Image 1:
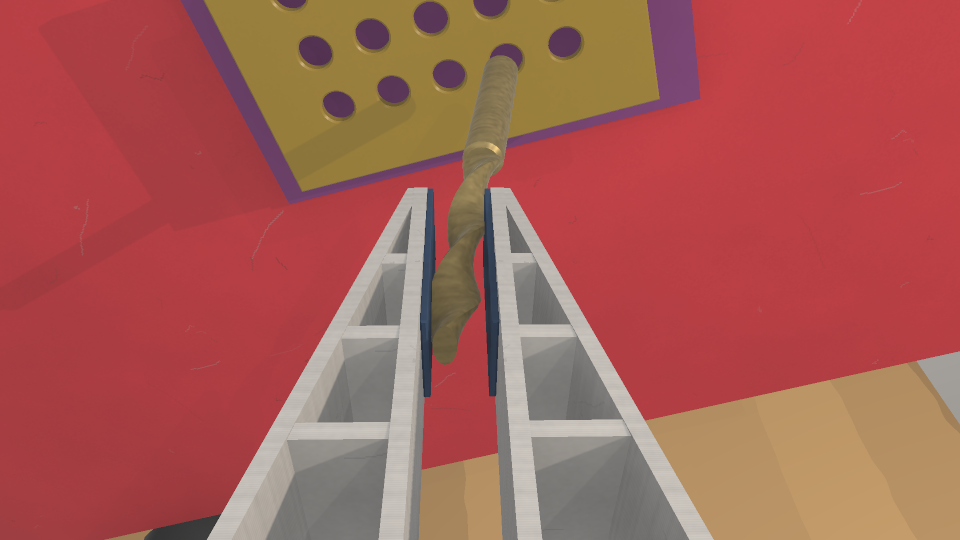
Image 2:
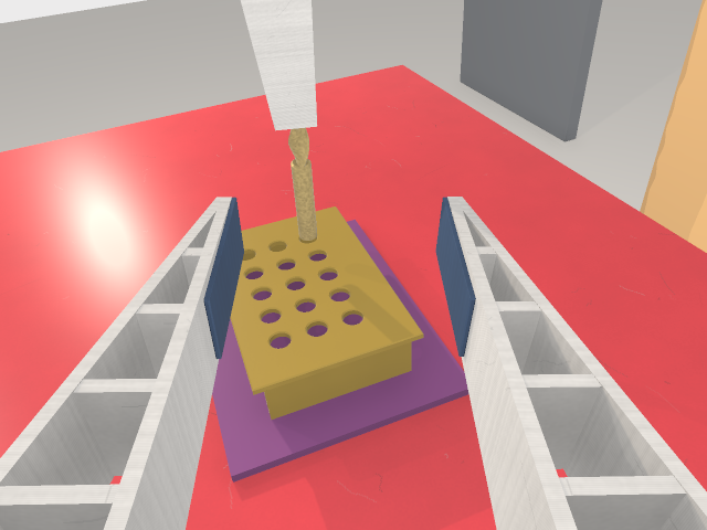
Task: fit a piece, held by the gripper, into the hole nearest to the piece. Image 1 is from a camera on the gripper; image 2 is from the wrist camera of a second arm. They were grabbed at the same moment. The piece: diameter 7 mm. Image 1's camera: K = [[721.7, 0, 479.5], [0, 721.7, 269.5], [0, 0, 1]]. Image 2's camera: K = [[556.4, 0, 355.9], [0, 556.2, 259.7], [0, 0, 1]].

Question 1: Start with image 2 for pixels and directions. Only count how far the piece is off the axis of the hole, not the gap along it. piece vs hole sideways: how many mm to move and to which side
2.7 mm, right

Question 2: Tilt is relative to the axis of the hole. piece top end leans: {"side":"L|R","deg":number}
{"side":"R","deg":2}

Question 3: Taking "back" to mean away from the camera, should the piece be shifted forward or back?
back

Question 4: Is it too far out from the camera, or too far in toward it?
Too far in toward the camera, 1.6 mm.

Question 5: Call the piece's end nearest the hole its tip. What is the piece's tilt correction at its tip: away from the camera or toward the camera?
The tip needs 8° toward the camera.

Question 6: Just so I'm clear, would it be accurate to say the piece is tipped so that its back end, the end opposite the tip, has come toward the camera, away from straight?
Yes
